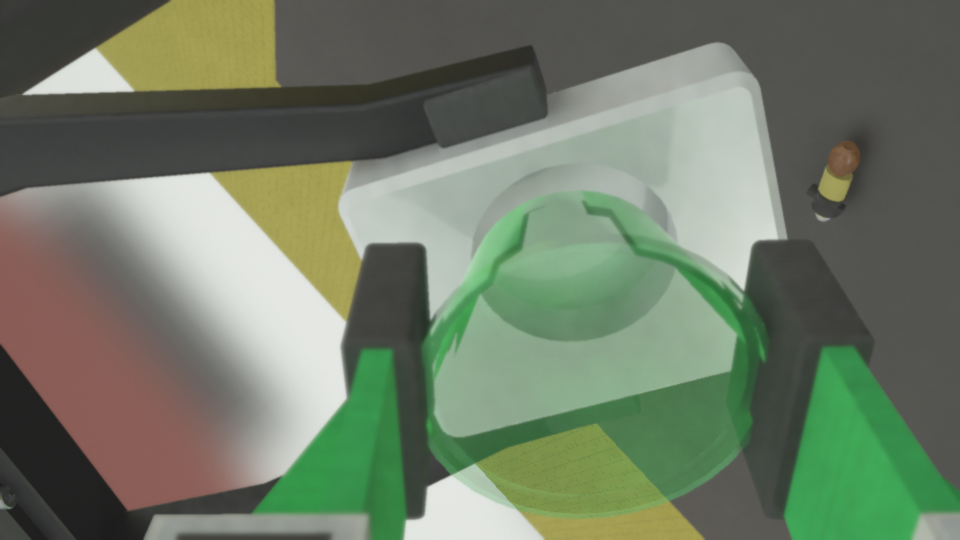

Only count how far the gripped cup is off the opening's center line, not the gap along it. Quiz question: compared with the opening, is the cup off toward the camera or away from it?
Toward it
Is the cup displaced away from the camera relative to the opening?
No
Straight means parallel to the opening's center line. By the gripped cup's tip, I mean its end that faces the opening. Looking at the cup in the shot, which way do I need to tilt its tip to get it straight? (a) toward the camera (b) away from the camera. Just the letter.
b
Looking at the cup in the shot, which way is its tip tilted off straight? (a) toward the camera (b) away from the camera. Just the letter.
a
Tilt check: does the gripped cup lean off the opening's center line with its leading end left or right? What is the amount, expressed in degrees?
1° left
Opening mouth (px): x=574, y=257
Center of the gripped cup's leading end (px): x=572, y=280
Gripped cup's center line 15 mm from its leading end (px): x=583, y=344
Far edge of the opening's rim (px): x=586, y=340
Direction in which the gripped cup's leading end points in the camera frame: [-0.01, -0.55, 0.84]
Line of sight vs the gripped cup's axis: 34°
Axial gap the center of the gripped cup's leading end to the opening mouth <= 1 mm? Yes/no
No
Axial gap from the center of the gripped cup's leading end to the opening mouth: 16 mm
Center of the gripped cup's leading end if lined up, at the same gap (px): x=582, y=313
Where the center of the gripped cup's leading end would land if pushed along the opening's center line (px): x=564, y=227
